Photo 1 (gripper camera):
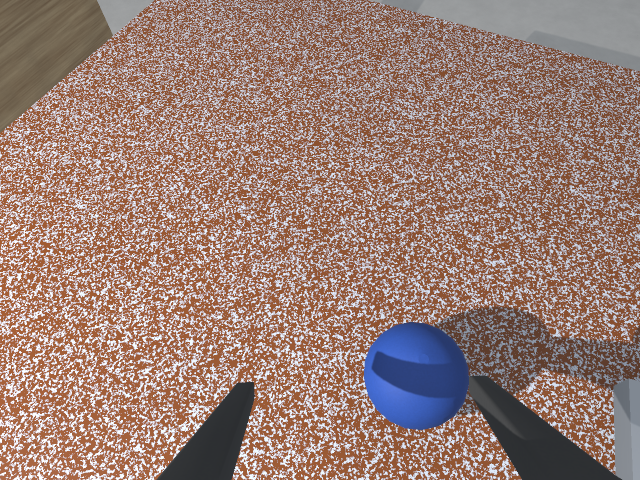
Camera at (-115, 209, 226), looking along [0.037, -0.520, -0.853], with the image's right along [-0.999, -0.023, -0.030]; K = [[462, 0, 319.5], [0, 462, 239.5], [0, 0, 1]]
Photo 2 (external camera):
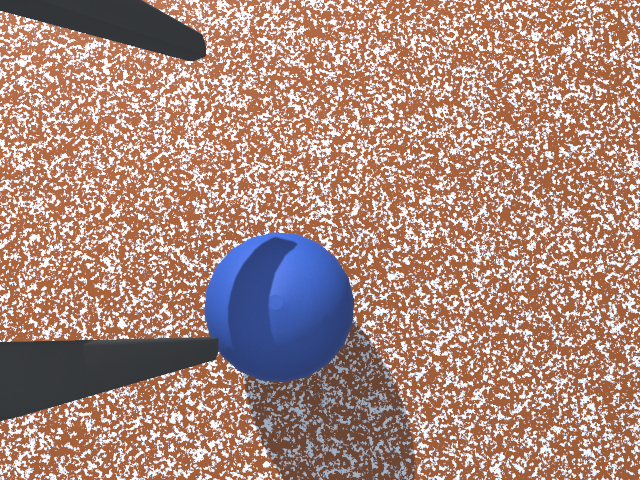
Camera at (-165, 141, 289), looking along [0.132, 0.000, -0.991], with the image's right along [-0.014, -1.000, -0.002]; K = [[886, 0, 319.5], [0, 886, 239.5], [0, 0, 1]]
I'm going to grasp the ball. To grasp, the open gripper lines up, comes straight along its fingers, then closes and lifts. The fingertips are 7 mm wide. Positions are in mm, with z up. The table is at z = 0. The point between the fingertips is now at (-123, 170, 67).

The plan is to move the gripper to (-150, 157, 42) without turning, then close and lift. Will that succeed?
No.

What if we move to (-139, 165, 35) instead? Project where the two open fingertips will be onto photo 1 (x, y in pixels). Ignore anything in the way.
(306, 395) and (486, 390)

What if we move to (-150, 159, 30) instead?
(334, 383) and (508, 378)

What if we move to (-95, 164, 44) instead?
(191, 385) and (376, 380)

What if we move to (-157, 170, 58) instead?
(353, 397) and (559, 391)

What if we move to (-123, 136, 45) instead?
(270, 318) and (443, 312)
